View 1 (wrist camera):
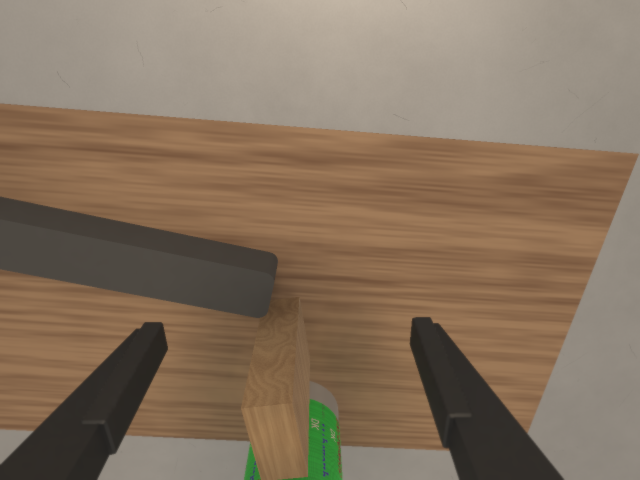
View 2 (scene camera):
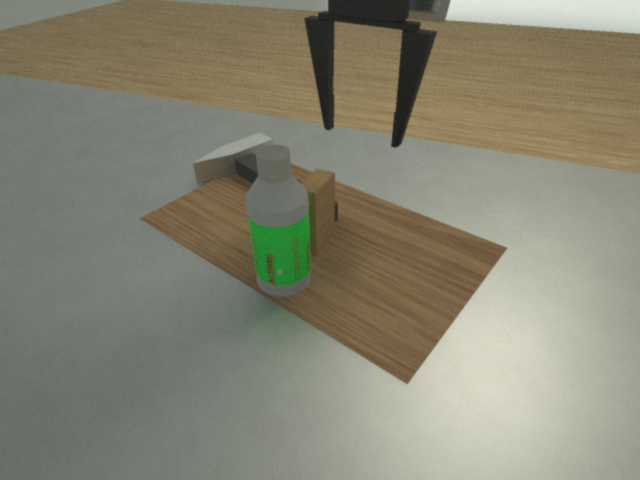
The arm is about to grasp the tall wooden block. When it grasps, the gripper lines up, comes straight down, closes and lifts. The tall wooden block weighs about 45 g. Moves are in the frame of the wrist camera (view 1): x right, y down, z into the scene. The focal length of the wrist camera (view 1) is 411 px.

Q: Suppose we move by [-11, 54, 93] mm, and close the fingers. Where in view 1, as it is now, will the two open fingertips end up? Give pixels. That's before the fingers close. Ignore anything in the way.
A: [210, 395] and [351, 393]

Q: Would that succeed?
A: Yes.
